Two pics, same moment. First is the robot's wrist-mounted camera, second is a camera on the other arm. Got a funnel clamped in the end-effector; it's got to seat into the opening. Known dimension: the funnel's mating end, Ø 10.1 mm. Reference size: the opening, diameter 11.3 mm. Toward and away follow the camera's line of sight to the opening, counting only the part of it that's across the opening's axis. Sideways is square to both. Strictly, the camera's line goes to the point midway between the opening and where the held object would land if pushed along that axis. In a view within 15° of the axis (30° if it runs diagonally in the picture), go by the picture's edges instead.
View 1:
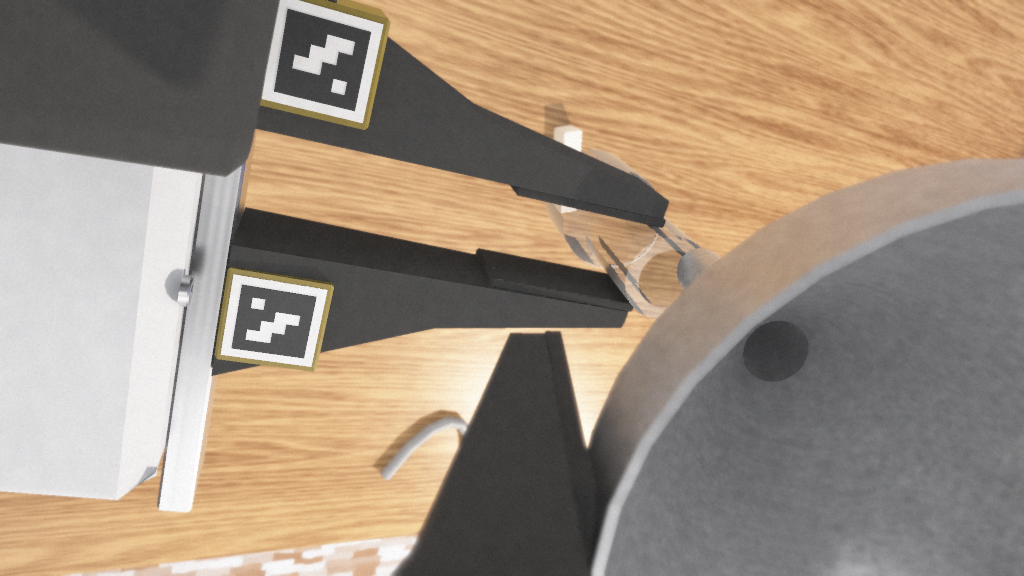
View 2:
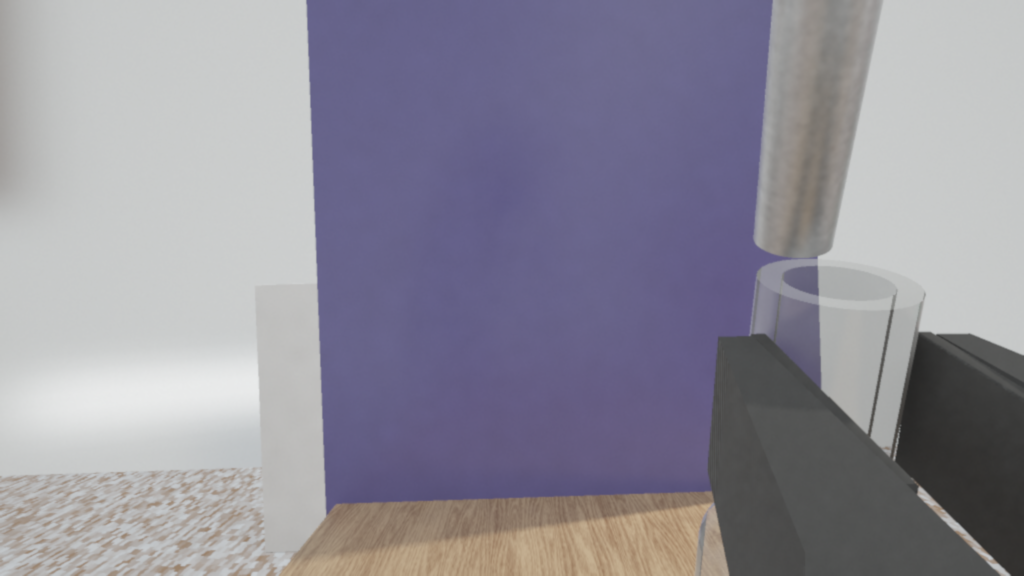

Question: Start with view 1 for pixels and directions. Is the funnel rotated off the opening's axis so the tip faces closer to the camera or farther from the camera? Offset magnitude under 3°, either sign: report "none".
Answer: Farther
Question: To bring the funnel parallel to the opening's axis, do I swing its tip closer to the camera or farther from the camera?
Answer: Closer
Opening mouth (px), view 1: [668, 279]
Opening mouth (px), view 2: [838, 282]
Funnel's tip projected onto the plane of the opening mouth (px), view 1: [691, 262]
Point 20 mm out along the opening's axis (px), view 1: [713, 327]
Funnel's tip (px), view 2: [792, 240]
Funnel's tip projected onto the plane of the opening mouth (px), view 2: [788, 273]
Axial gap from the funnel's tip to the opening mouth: 3.7 mm
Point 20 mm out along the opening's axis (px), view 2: [868, 86]
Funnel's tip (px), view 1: [699, 270]
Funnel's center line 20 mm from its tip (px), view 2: [819, 50]
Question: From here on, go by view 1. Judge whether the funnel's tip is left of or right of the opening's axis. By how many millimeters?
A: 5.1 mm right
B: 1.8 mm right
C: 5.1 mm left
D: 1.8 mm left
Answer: A
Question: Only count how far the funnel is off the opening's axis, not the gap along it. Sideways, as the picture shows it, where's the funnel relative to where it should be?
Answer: Too far right
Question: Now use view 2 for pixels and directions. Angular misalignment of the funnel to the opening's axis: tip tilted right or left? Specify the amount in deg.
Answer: Left, 1°
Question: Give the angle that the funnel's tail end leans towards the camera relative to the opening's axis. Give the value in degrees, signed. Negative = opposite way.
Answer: 11
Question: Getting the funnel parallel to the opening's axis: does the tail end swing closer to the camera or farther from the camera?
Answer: Farther
